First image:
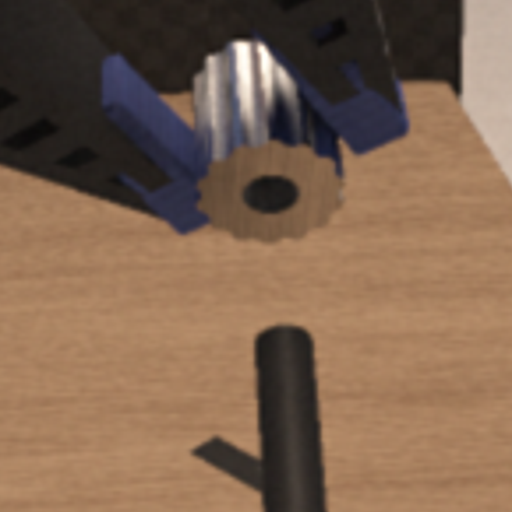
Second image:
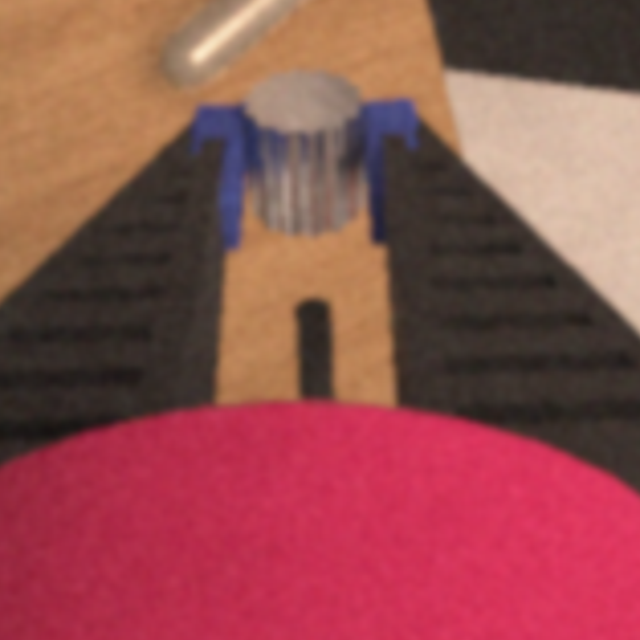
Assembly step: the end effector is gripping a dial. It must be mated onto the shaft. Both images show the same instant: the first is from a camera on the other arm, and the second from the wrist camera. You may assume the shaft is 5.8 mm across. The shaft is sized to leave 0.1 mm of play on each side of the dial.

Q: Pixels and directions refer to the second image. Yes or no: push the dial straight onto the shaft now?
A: Yes. It's lined up and straight, so slide it straight on.
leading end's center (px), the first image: [270, 194]
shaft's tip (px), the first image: [283, 342]
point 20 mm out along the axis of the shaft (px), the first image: [271, 194]
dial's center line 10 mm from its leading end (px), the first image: [265, 130]
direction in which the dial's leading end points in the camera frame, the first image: [-0.04, 0.85, -0.53]
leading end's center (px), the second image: [307, 202]
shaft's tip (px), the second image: [313, 309]
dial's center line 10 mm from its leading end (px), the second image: [305, 142]
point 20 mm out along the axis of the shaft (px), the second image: [308, 202]
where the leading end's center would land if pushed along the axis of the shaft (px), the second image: [312, 309]
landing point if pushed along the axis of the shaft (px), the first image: [282, 343]
